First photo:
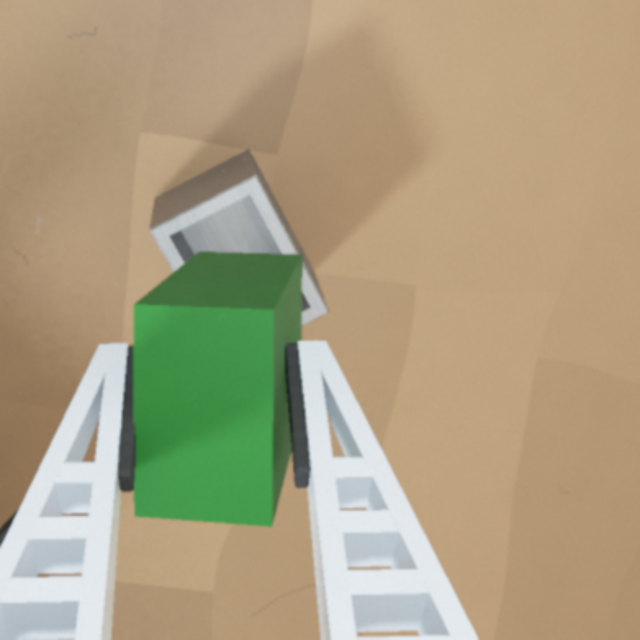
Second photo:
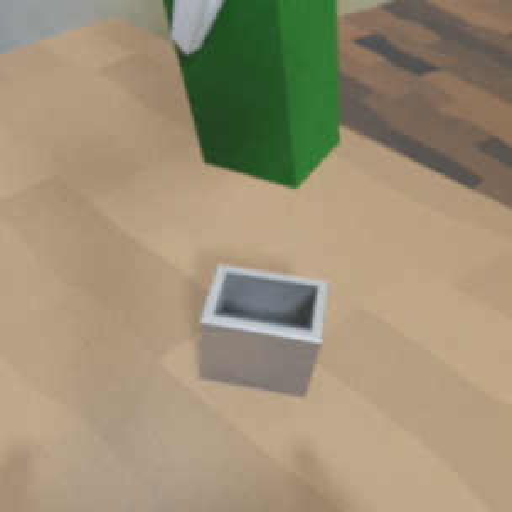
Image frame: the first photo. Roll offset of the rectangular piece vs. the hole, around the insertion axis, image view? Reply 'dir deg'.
cw 27.3
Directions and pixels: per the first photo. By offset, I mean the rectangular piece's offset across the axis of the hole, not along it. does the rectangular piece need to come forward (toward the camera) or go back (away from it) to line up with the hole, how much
back, 5 mm
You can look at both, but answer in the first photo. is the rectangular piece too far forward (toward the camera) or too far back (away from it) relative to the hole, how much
too far forward, 5 mm
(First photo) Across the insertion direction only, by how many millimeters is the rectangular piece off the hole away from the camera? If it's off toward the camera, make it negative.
-5 mm
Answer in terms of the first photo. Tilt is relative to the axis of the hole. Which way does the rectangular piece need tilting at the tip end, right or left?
Left
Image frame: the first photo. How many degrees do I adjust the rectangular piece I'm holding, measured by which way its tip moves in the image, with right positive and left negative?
-9.9°
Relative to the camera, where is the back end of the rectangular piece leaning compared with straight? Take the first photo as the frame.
Toward the camera
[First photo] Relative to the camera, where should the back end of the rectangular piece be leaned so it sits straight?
Away from the camera
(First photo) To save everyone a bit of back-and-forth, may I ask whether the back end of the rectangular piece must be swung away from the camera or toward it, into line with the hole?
Away
